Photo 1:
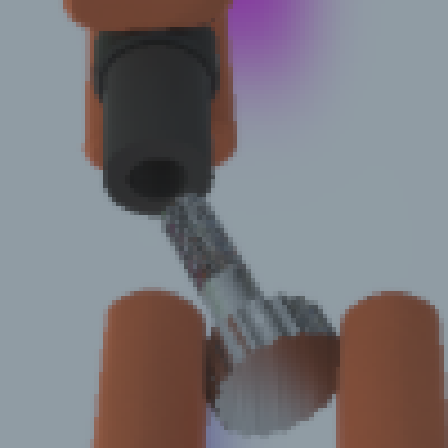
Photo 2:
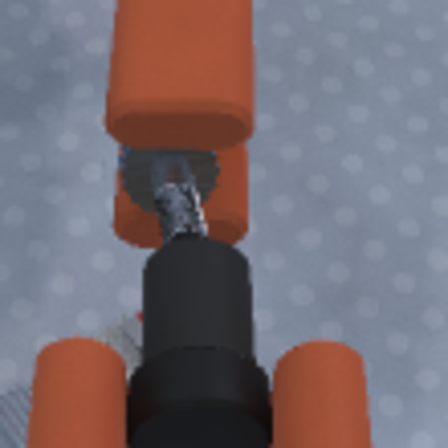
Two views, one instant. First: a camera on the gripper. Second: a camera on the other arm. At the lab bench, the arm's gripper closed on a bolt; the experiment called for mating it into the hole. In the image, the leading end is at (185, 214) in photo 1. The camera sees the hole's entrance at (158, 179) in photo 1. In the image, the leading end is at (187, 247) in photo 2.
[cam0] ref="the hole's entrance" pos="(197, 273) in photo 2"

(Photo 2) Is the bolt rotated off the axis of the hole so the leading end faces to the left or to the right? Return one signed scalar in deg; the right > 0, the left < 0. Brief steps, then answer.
Leading end at (187, 247)
20 mm back along its center line: (171, 178)
If it were straight, that would be at (186, 139)
The difference has a component of 15.8 px to the left
At about 7.15 px/mm, that's 15.8 / 7.15 = 2.2 mm
Its rear end leans asin(2.2 / 20) = 6° that way, so its leading end points to the right
Final answer: 6

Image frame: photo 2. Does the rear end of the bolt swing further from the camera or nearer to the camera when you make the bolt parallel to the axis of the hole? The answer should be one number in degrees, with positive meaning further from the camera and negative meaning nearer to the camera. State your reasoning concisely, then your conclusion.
Leading end at (187, 247)
20 mm back along its center line: (171, 178)
If it were straight, that would be at (186, 139)
The difference has a component of 32.8 px further from the camera
At about 5.13 px/mm, that's 32.8 / 5.13 = 6.4 mm
Its rear end leans asin(6.4 / 20) = 19° that way, so its leading end points nearer to the camera
Final answer: -19

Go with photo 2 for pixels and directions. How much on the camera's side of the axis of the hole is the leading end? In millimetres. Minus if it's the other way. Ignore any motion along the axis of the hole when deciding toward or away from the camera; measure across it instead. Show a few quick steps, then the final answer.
Photo 2: leading end at (187, 247), hole at (197, 273)
Photo 1: leading end at (185, 214), hole at (158, 179)
Let g be the gap along the axis, d the offset away from photo 2's camera, and s the offset to the right in photo 2
s ≈ -1.1 mm
In photo 2 it looks 3.3 mm out along the axis: 0.76 g - 0.65 d = 3.3
In photo 1 it looks 2.9 mm across the axis (right is positive): 1.0 d + 0.04 s = 2.9
Solving: g = 6.9 mm, d = 2.9 mm
Final answer: -2.9

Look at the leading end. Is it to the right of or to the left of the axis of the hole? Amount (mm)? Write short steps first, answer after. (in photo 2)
Leading end at (187, 247), hole at (197, 273)
Gap along the axis ≈ 6.8 mm
Pushed straight in, it lands at (188, 289)
Its miss has a component of 9.3 px to the left
Scale that way ≈ 8.24 px/mm
Offset = 9.3 / 8.24 = 1.1 mm
Final answer: left, 1.1 mm

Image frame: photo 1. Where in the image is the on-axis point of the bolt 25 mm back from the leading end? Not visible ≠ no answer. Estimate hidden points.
(273, 369)

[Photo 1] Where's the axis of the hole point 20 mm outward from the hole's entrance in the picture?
(161, 316)

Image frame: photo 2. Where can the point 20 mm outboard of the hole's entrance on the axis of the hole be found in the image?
(195, 158)

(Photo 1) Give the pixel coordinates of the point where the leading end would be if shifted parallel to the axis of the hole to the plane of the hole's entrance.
(183, 171)
